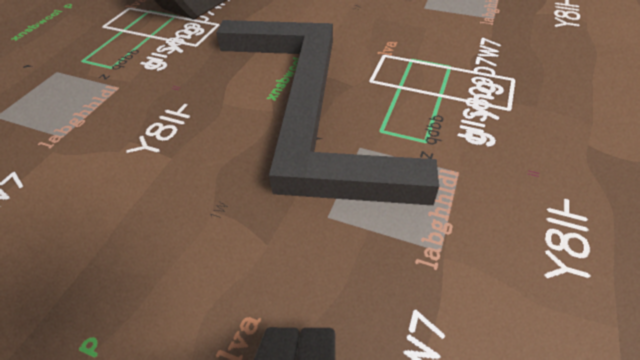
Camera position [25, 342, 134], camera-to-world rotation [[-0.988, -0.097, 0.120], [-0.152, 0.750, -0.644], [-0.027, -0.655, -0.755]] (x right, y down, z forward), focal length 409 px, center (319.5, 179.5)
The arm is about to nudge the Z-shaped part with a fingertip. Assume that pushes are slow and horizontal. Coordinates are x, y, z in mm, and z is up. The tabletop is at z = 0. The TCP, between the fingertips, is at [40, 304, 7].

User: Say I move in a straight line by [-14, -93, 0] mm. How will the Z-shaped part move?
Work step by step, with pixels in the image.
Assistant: The push goes from [300, 356] to [370, 143].
In the image, it goes mostly up.
The center of mass is at [307, 94].
The push's line passes right of the center of mass.
Pushing up, right of the center of mass, turns it counterclockwise.
Answer: It slides, and turns counterclockwise by about 10° (seen from above).

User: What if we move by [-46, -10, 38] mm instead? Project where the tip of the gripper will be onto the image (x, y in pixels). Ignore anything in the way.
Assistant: [494, 286]
